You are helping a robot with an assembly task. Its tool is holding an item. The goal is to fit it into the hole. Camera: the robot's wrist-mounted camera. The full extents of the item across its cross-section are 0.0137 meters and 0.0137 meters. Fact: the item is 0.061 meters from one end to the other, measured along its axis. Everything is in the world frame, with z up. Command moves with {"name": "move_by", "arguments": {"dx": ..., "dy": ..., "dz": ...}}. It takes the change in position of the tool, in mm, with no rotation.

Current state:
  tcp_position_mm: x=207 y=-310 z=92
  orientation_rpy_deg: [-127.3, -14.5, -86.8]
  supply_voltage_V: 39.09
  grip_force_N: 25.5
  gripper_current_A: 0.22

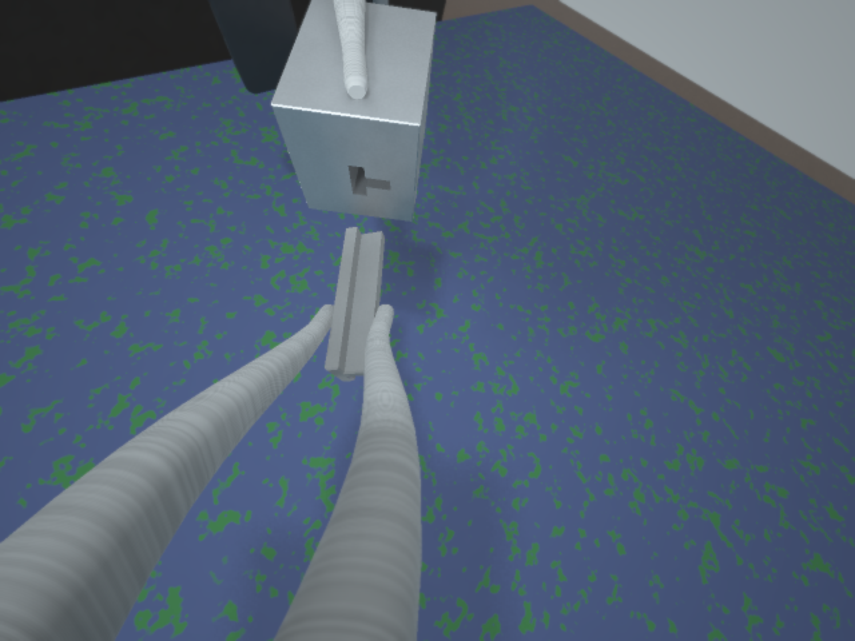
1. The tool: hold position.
{"name": "move_by", "arguments": {"dx": 0, "dy": 0, "dz": 0}}
